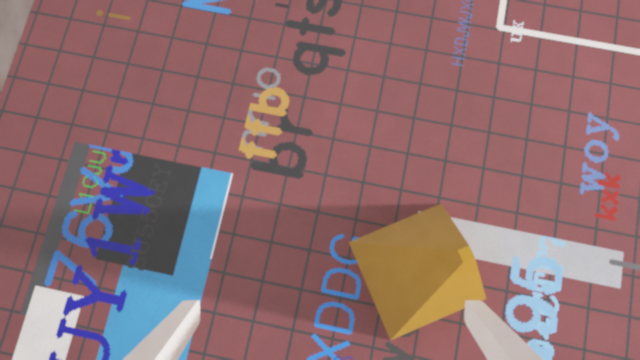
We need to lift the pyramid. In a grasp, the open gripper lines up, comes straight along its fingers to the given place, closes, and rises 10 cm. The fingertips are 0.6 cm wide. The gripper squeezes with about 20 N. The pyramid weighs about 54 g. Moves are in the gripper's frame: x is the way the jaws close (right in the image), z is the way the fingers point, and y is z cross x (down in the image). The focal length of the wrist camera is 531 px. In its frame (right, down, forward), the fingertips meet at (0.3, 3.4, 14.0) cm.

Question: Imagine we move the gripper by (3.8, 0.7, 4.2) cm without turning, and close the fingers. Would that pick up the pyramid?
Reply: Yes.

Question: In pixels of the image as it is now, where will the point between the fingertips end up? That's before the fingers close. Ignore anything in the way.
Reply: (441, 285)

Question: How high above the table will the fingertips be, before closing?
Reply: 4.4 cm
